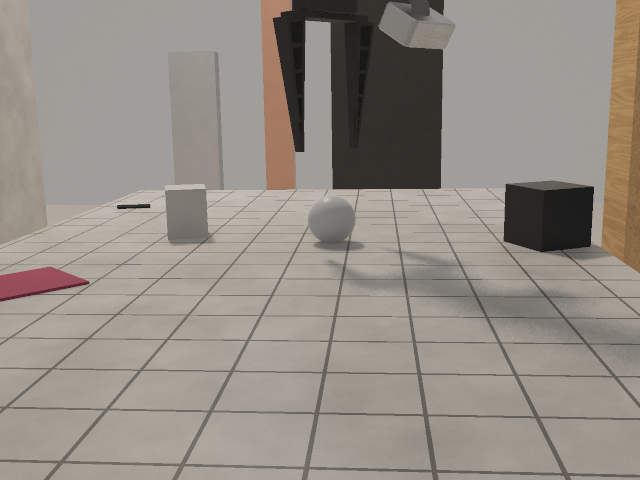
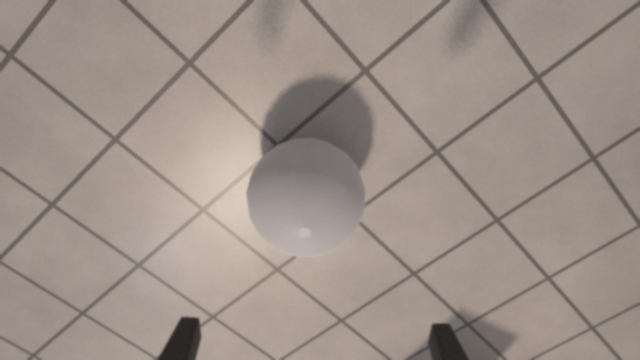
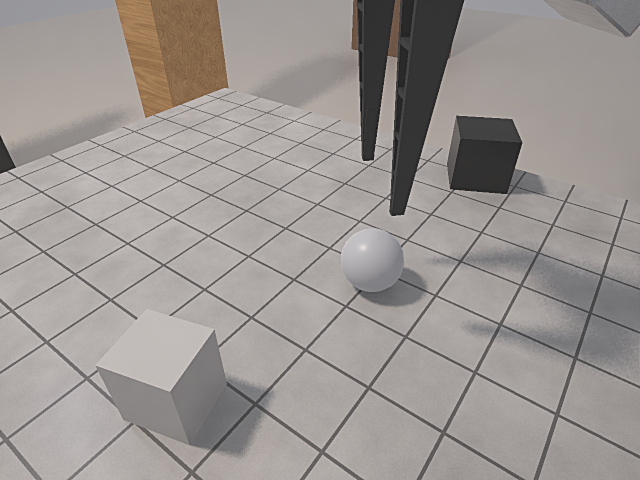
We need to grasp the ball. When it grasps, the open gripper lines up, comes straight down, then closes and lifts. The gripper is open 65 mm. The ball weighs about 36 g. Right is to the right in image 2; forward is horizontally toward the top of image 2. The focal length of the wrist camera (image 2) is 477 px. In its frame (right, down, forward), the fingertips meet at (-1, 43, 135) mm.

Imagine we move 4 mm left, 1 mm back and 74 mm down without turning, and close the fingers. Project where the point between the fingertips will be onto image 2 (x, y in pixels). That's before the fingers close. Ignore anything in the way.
(305, 195)

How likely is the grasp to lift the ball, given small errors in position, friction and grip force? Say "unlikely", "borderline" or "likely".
likely
